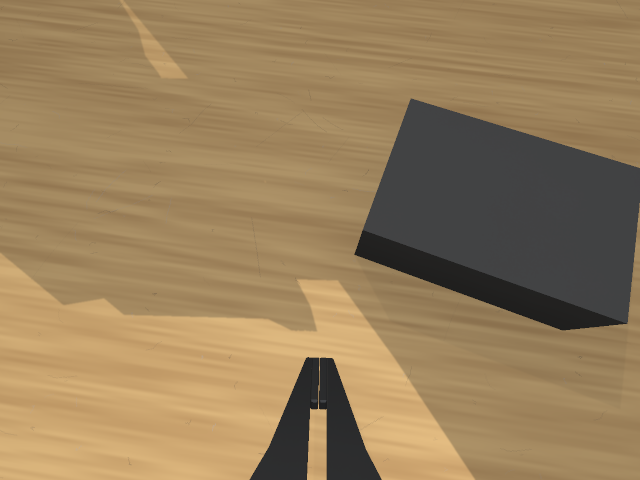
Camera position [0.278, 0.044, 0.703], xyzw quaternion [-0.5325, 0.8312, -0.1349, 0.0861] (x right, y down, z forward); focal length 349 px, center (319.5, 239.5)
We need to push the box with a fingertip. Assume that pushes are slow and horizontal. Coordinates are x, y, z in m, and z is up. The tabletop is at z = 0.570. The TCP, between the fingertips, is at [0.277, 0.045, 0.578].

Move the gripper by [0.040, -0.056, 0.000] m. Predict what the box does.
It slides, and turns clockwise by about 25° (seen from above).

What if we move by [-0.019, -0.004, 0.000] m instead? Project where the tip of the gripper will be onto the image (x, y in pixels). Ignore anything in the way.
[355, 411]

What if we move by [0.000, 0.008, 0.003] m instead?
[298, 371]

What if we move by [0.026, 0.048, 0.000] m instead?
[159, 349]

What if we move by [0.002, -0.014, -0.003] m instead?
[353, 339]

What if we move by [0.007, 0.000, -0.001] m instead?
[311, 341]

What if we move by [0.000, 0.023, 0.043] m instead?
[219, 412]

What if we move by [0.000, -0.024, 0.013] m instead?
[389, 327]
